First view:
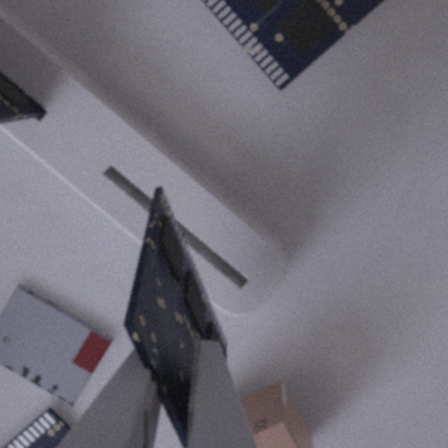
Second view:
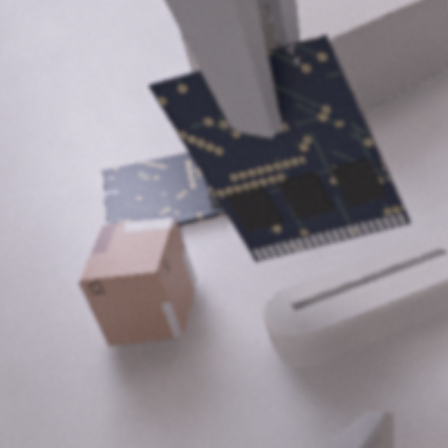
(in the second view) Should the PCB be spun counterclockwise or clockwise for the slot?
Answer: Counterclockwise
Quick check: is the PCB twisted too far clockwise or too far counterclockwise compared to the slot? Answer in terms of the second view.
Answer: clockwise
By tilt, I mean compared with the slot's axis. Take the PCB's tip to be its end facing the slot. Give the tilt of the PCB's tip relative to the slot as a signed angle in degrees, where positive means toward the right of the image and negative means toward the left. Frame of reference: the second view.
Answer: +14°
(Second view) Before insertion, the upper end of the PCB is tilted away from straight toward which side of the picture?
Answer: Left
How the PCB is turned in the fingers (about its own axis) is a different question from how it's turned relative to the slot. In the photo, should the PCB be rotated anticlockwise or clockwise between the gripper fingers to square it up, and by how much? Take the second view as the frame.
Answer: It should be rotated 21° clockwise between the fingers.
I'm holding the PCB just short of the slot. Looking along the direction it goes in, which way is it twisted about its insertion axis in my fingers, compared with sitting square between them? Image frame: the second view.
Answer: Counterclockwise
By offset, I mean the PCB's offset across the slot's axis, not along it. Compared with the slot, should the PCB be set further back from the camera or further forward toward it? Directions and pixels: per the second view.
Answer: Further back
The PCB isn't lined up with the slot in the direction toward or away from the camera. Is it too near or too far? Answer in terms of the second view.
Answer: Too near
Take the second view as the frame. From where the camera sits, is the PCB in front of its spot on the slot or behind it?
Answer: in front
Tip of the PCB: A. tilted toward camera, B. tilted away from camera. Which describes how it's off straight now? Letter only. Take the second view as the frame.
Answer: A
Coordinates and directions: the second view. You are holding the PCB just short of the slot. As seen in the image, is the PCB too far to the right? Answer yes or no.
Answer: No
